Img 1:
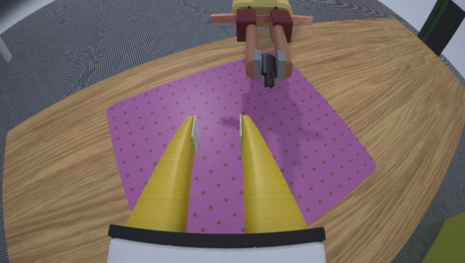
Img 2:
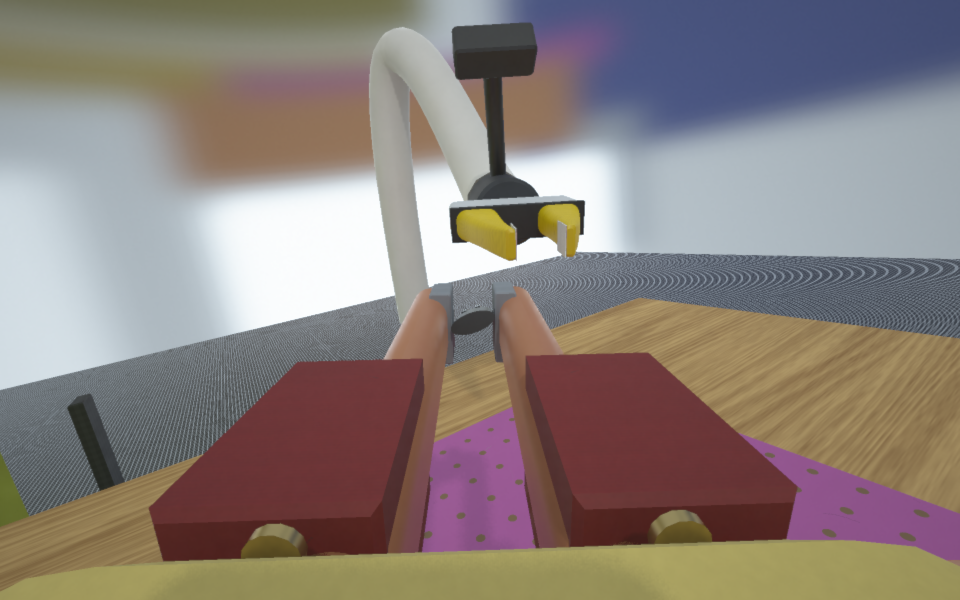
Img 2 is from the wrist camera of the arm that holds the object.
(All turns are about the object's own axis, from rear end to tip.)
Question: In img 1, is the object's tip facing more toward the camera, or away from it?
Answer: toward
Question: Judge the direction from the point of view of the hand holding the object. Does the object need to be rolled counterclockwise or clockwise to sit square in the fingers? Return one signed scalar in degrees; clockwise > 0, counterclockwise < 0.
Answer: 18
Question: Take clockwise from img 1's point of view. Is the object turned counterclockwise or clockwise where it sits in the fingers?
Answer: clockwise
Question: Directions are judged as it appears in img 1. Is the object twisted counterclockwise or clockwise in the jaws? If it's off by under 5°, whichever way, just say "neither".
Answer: clockwise
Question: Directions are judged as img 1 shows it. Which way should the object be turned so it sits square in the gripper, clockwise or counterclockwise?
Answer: counterclockwise
